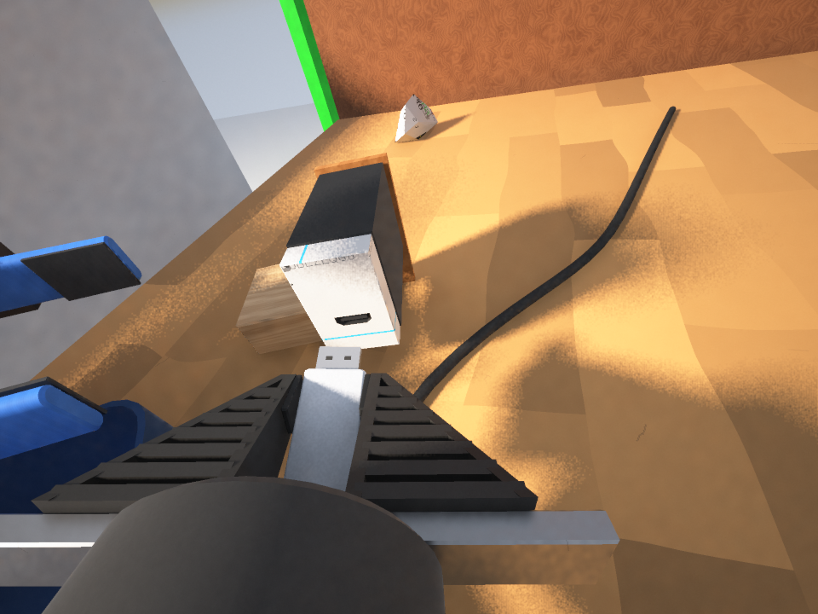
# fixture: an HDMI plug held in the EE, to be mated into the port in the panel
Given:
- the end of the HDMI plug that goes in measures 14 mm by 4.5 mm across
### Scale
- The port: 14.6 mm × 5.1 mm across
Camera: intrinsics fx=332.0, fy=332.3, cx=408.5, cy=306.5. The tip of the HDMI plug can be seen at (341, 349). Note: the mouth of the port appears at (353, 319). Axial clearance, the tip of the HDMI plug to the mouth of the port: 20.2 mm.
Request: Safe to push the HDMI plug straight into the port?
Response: No. Tilt the HDMI plug's tail end 13° to the near side, pivoting on its tip. Roll it 10° counterclockwise, as seen from its tail end. Shift the HDMI plug 3 mm right and 6 mm to the far side. Then slide it straight in.

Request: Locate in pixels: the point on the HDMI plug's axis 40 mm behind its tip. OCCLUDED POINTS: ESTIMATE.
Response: (322, 479)

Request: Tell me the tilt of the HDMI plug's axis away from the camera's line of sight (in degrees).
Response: 66°

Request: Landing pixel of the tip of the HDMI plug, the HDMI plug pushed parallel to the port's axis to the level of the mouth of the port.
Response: (349, 308)

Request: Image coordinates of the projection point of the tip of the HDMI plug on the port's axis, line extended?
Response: (346, 360)
